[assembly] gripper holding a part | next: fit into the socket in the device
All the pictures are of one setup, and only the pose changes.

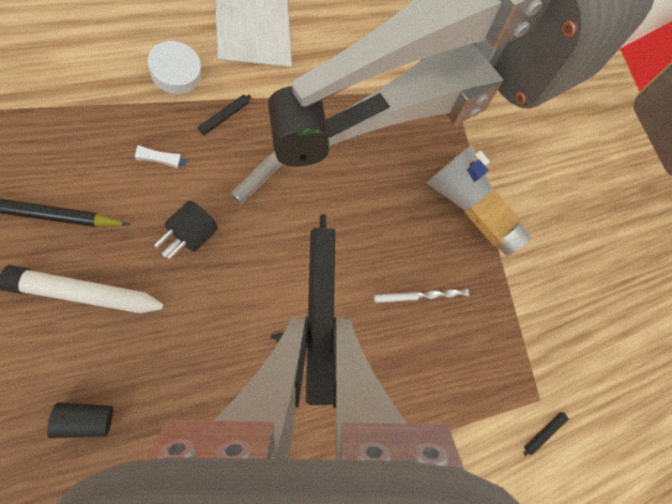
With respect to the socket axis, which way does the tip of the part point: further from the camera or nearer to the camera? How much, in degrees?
nearer, 5°

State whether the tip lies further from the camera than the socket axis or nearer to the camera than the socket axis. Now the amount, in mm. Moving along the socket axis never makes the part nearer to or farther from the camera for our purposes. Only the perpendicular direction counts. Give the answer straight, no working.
nearer, 1.6 mm

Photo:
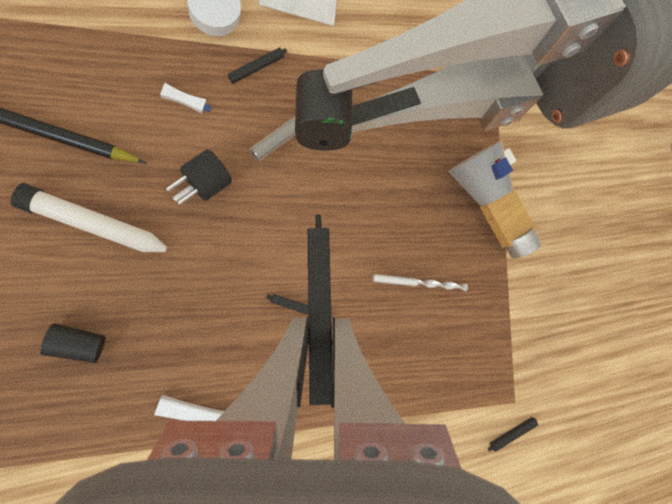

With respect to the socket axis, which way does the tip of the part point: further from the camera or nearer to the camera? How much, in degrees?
further, 1°

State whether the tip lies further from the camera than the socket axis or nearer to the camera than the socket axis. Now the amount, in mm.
nearer, 0.2 mm

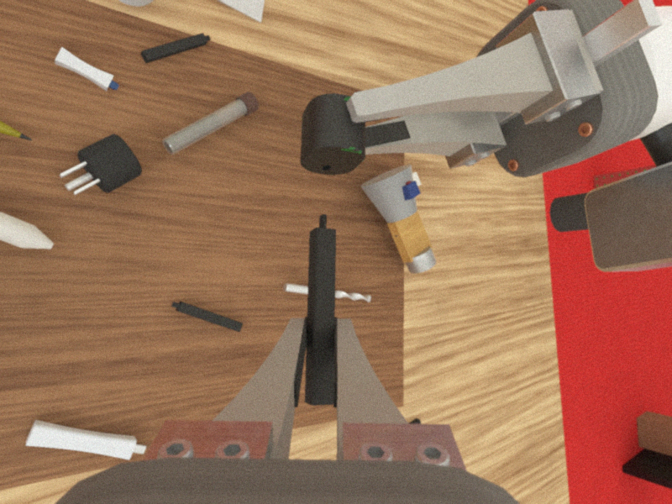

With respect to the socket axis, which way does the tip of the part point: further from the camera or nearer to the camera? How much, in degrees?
0°

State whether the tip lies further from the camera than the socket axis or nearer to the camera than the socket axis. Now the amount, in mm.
further, 3.5 mm

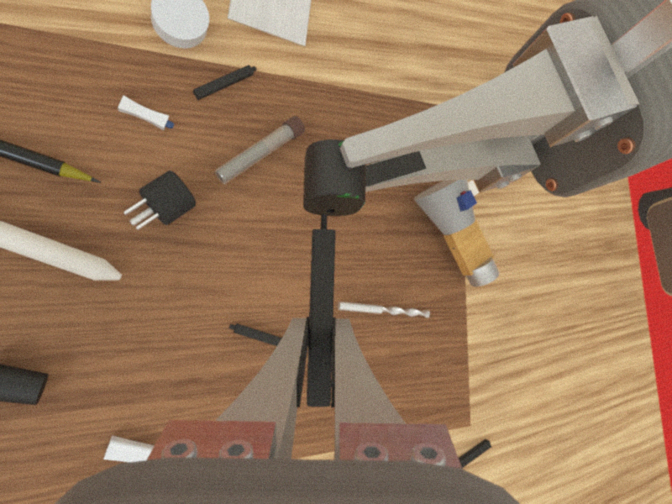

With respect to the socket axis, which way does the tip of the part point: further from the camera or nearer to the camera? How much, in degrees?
nearer, 7°

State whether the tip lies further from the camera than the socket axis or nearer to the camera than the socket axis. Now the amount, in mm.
nearer, 1.4 mm

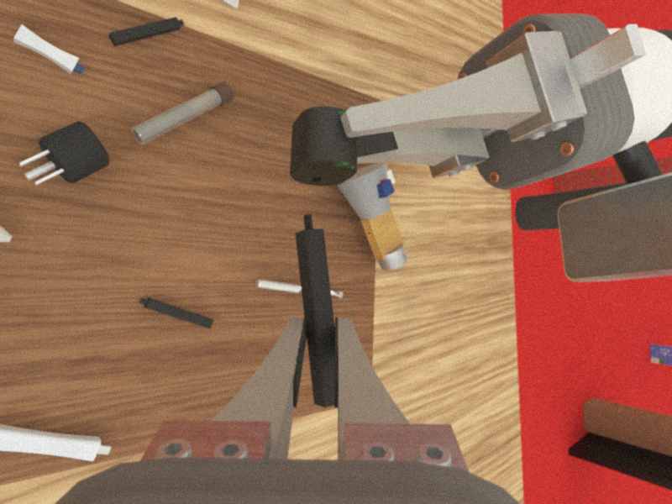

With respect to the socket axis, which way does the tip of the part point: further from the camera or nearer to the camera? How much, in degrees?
nearer, 4°

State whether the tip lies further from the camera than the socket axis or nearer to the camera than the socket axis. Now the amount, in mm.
further, 1.1 mm
